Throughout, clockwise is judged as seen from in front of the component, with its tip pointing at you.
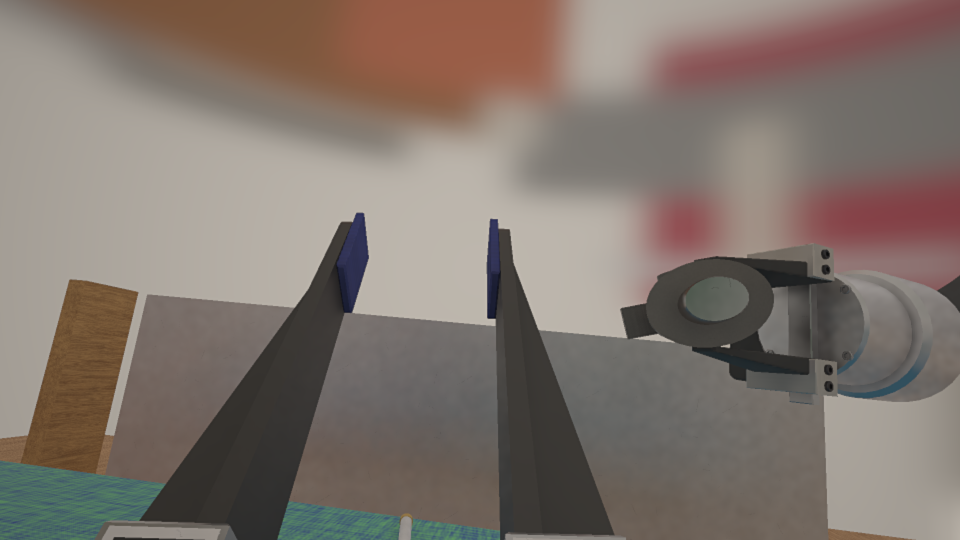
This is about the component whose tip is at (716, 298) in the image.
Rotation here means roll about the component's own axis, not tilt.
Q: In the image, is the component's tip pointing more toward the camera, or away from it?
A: toward
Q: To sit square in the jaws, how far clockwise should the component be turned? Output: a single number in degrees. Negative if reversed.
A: +16
